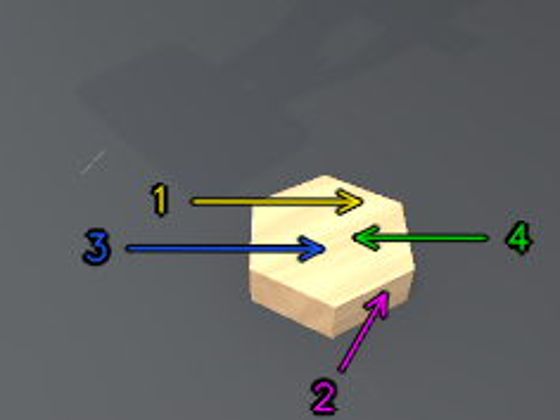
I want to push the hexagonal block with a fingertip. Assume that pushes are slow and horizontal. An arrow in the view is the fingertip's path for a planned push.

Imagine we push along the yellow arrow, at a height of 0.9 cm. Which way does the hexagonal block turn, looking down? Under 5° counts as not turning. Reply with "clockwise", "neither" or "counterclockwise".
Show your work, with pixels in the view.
The push goes from (193, 201) to (358, 202).
In the view, it goes mostly right.
The center of mass is at (327, 250).
The push's line passes above the center of mass.
Pushing right, above the center of mass, turns it clockwise.
Answer: clockwise
